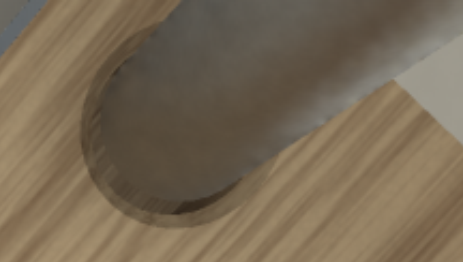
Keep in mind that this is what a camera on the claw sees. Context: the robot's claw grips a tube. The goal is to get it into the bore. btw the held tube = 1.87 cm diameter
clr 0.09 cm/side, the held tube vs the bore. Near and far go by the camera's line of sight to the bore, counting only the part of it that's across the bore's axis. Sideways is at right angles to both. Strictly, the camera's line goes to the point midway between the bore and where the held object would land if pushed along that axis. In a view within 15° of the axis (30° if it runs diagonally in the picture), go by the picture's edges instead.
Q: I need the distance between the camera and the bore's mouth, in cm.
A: 14.6 cm
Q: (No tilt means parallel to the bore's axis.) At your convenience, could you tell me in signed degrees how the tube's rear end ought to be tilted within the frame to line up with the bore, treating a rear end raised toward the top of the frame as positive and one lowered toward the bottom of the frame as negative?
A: -7°
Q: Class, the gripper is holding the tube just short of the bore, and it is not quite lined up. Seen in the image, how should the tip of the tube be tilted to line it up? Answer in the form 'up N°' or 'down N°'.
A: up 7°
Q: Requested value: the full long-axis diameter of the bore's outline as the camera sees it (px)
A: 185
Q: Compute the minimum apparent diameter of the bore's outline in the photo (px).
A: 168
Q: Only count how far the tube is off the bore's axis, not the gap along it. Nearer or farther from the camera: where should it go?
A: farther
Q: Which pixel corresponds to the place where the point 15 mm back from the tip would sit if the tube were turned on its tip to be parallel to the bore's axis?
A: (239, 90)
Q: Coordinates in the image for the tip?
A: (180, 121)
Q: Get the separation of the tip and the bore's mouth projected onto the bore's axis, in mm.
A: 3.5
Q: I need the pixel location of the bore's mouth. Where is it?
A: (182, 124)
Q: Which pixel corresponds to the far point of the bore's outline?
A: (263, 82)
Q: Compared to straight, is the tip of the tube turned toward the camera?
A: Yes
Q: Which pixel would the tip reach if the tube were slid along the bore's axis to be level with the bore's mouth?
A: (169, 127)
